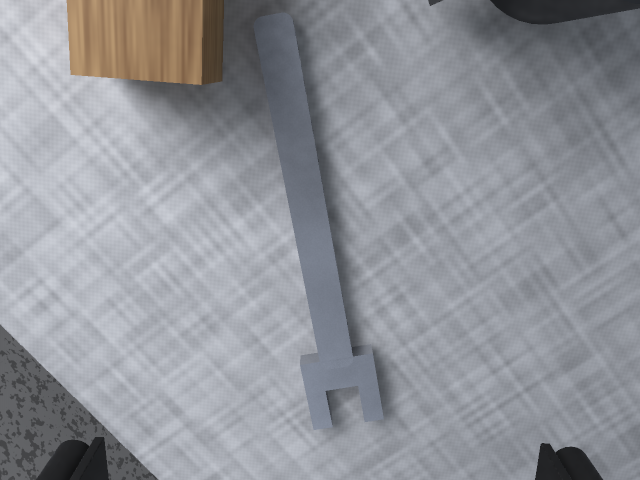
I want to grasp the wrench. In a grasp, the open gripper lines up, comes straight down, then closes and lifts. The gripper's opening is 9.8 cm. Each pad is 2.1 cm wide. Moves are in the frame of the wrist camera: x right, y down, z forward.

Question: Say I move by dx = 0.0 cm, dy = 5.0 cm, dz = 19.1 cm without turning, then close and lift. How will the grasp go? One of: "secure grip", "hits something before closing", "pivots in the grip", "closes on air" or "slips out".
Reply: pivots in the grip

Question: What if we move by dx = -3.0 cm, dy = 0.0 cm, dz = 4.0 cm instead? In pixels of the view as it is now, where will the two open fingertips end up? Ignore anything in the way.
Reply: [57, 419] and [383, 424]

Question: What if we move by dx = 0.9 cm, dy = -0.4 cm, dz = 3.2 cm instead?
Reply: [182, 416] and [524, 421]

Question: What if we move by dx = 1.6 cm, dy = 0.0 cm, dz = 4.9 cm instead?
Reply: [216, 410] and [525, 415]
